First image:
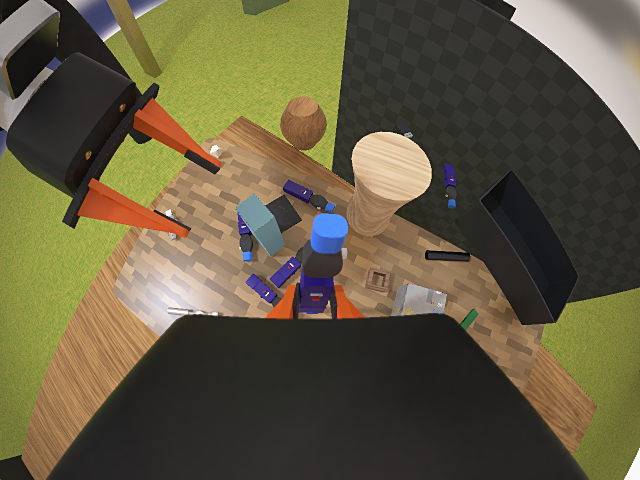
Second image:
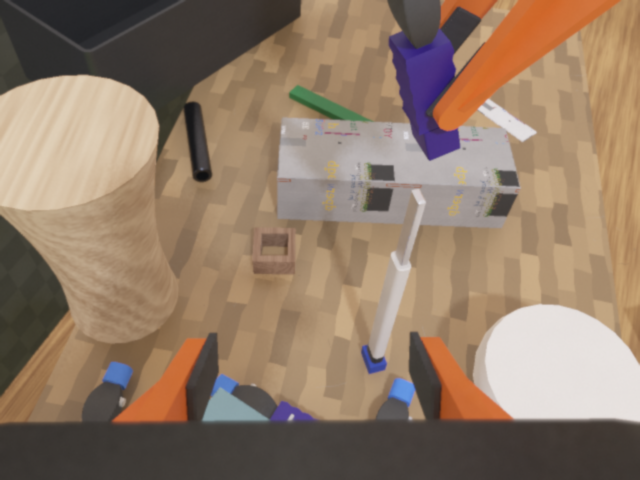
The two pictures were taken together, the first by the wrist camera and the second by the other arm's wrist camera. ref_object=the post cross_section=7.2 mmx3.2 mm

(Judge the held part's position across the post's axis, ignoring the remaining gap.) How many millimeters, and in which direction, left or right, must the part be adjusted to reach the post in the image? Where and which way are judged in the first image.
0.8 mm, left

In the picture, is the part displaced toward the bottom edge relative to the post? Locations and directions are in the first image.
Yes

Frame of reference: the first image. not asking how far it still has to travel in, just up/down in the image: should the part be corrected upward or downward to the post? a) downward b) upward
b

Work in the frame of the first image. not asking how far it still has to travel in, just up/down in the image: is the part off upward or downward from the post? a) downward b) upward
a

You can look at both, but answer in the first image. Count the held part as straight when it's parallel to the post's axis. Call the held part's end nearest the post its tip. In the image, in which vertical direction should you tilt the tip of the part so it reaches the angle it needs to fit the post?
Up

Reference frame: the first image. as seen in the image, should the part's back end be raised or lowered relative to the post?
it should be lowered.

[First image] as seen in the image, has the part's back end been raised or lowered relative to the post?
it's been raised.

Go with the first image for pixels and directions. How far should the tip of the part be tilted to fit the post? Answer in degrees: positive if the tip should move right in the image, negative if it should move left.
+6°

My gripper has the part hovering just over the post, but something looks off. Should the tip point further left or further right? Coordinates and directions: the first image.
Further right.

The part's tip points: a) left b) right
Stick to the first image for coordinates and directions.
a
